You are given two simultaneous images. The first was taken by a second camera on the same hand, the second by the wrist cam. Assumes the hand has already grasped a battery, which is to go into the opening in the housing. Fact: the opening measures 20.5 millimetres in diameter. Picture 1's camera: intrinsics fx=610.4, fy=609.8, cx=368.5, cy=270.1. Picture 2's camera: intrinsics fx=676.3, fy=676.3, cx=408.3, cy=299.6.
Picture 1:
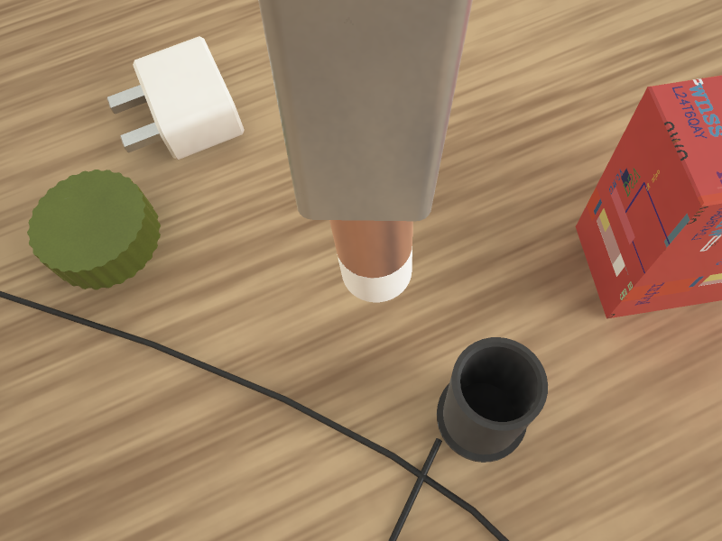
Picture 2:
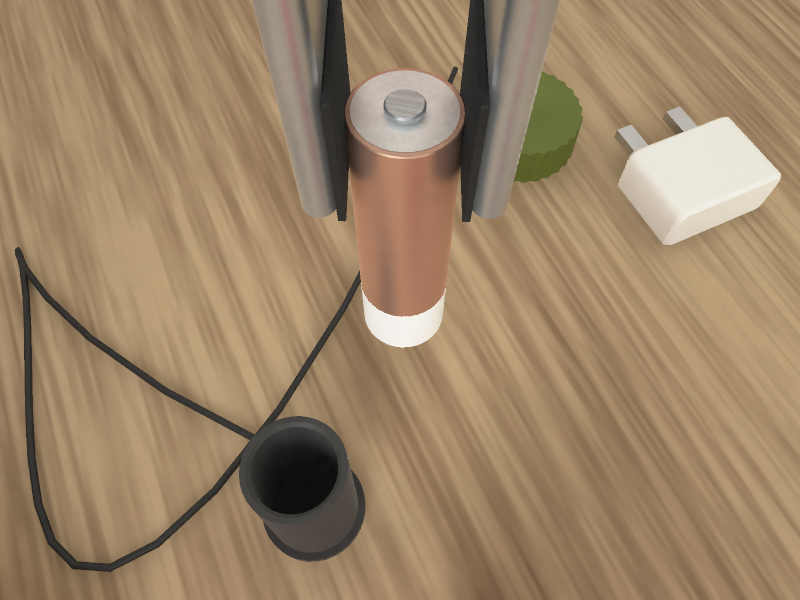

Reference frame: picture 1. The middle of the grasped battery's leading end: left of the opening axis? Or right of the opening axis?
left
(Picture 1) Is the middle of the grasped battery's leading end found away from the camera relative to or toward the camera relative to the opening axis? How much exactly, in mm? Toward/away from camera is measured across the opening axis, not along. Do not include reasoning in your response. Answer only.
away, 19 mm
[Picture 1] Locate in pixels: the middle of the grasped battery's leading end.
(376, 270)
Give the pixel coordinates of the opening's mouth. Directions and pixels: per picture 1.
(499, 382)
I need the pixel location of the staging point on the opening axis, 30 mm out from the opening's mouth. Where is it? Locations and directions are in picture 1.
(518, 347)
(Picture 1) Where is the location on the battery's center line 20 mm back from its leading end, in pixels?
(373, 233)
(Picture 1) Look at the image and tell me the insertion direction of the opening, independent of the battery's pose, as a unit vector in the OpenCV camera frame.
[0.05, 0.42, 0.90]
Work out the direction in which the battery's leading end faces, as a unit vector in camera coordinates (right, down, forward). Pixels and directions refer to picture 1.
[0.05, 0.42, 0.90]
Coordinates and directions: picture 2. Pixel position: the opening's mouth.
(293, 468)
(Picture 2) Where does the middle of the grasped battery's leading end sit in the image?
(403, 312)
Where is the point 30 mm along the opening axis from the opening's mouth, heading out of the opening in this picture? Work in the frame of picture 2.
(272, 427)
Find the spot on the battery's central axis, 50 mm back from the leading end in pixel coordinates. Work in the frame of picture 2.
(404, 174)
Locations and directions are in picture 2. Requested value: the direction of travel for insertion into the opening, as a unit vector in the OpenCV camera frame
[-0.01, 0.48, 0.88]
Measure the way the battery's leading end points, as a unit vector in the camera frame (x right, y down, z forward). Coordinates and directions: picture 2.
[-0.01, 0.48, 0.88]
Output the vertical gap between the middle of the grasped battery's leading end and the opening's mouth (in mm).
17 mm
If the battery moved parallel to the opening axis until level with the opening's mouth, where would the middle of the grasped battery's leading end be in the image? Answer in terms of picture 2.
(403, 343)
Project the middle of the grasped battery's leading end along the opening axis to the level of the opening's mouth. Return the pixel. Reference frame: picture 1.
(379, 296)
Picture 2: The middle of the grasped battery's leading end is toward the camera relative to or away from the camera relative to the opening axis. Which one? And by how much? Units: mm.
away, 26 mm
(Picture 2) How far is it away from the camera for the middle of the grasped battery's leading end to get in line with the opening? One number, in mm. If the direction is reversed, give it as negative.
-26
